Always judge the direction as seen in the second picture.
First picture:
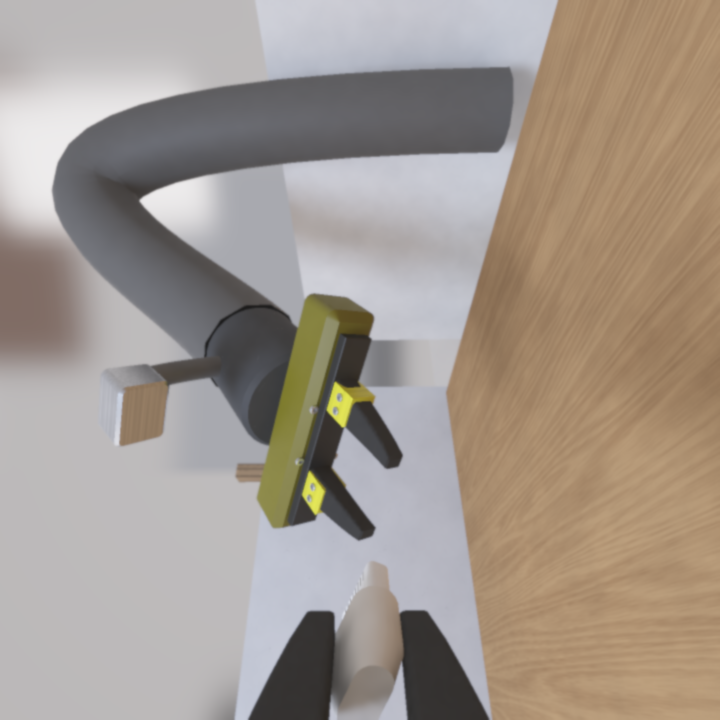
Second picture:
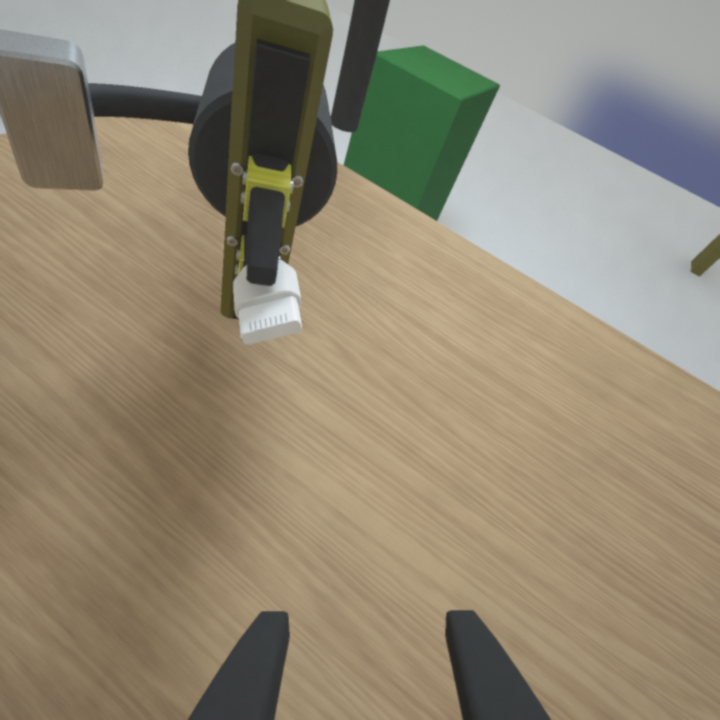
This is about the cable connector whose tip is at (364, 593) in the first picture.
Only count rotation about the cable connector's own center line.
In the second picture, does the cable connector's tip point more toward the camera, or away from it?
Toward
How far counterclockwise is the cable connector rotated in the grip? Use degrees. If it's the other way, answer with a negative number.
+24
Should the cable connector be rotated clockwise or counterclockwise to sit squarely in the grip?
Clockwise
